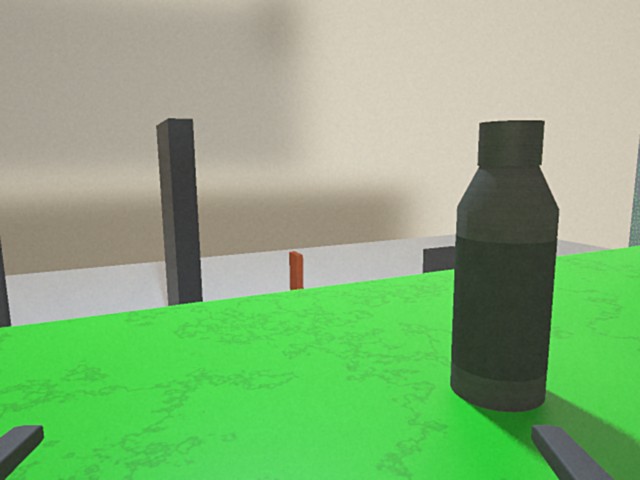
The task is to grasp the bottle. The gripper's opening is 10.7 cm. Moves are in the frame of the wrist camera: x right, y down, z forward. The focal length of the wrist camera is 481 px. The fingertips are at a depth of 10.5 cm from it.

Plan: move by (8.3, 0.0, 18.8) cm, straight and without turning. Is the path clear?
No

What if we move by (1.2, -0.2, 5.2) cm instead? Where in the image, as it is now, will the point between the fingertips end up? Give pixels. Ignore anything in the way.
(332, 362)

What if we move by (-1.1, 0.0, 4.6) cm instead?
(262, 373)

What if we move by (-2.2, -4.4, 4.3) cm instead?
(223, 233)

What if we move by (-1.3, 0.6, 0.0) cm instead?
(226, 460)

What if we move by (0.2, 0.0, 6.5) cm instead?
(303, 358)

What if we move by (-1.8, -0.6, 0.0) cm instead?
(205, 405)

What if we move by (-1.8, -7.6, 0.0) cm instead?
(205, 83)
